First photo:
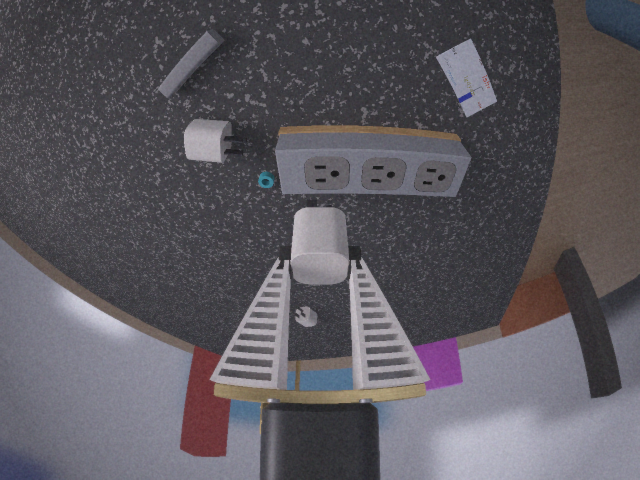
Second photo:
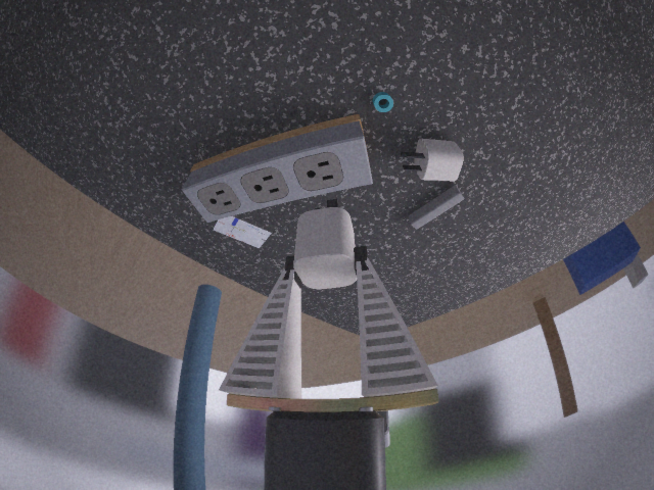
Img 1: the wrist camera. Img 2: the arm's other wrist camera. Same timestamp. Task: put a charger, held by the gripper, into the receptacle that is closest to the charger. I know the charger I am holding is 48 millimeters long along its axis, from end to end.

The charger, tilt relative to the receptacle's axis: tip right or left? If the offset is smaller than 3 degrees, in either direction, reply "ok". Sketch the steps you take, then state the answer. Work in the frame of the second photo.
Tip at [326, 208]
30 mm back along its center line: [326, 246]
If it were straight, that would be at [327, 245]
The difference has a component of 1.2 px left
At about 1.81 px/mm, that's 1.2 / 1.81 = 0.7 mm
Its tail end leans asin(0.7 / 30) = 1° that way, so its tip points right
Final answer: ok

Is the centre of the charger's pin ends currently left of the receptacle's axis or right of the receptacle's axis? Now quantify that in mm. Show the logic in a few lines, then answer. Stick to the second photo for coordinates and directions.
Tip at [326, 208], receptacle at [318, 172]
Gap along the axis ≈ 38.6 mm
Pushed straight in, it lands at [325, 173]
Its miss has a component of 6.7 px right
Scale that way ≈ 1.36 px/mm
Offset = 6.7 / 1.36 = 4.9 mm
Final answer: Right, 4.9 mm
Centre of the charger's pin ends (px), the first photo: [319, 206]
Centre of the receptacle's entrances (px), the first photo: [327, 174]
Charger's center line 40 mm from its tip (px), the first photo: [319, 257]
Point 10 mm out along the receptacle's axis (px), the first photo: [327, 182]
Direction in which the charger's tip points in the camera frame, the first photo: [0.00, -0.78, 0.62]
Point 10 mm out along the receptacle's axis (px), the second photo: [318, 180]
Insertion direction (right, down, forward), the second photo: [-0.02, -0.78, 0.63]
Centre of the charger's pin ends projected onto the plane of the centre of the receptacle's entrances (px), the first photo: [321, 171]
